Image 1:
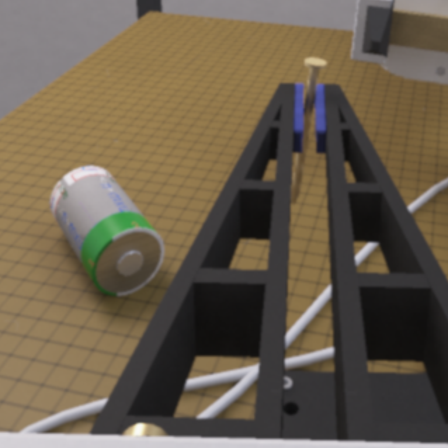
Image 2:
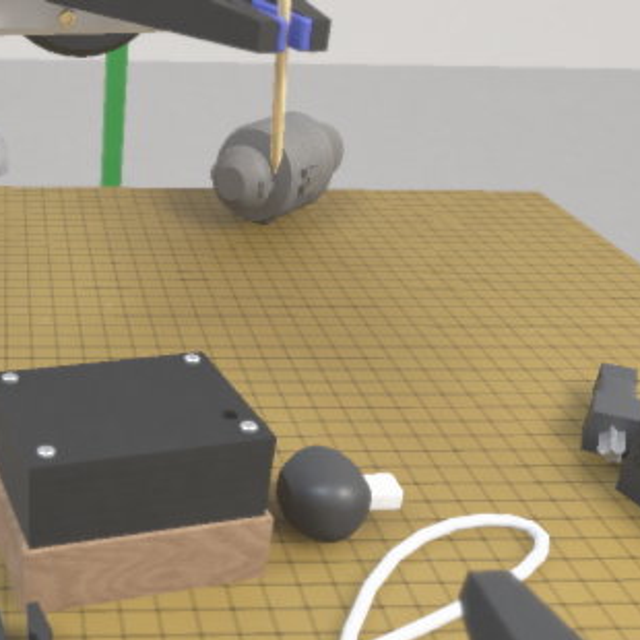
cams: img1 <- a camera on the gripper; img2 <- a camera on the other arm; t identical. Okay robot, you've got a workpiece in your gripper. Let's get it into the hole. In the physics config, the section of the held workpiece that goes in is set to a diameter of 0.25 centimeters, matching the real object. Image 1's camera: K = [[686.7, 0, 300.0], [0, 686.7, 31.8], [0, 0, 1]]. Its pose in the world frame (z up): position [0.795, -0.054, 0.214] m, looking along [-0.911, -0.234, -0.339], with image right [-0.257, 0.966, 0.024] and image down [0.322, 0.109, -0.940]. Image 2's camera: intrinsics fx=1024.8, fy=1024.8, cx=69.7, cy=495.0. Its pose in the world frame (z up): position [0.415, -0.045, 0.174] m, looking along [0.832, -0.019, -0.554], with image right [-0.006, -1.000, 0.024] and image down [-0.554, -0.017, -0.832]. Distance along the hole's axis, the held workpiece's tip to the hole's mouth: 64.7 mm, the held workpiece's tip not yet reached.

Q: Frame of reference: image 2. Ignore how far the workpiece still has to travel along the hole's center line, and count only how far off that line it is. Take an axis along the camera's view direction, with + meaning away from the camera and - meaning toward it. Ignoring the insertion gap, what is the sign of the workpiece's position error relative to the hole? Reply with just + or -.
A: -

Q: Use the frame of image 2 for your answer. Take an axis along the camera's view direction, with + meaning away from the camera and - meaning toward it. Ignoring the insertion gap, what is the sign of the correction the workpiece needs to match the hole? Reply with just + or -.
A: +

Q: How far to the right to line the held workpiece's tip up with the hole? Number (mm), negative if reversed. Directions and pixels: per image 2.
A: -3.4

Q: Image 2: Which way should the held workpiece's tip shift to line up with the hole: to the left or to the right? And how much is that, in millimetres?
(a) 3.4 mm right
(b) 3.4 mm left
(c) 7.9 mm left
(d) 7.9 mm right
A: b

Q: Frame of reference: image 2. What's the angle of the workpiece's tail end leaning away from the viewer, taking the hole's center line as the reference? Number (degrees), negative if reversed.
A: -6

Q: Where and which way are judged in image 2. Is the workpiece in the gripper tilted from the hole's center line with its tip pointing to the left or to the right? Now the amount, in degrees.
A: right, 4°

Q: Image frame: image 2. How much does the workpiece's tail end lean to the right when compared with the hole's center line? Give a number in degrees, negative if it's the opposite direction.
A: -4
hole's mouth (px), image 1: (291, 408)
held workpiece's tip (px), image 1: (293, 204)
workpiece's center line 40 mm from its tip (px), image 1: (315, 64)
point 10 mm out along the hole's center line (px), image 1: (291, 382)
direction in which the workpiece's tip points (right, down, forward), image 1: [-0.14, 0.95, 0.28]
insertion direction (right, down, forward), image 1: [-0.02, 0.94, 0.34]
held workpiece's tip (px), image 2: (275, 173)
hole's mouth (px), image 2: (229, 414)
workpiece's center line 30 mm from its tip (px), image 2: (282, 29)
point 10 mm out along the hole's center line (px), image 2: (233, 380)
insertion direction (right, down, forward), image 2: [-0.02, 0.83, 0.55]
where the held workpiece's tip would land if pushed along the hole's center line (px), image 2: (241, 426)
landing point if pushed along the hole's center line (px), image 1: (289, 390)

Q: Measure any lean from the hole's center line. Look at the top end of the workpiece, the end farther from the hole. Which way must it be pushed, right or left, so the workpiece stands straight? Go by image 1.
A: Left

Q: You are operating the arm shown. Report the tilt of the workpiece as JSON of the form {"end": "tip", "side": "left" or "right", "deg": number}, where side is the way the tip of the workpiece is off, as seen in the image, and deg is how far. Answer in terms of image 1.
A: {"end": "tip", "side": "left", "deg": 7}
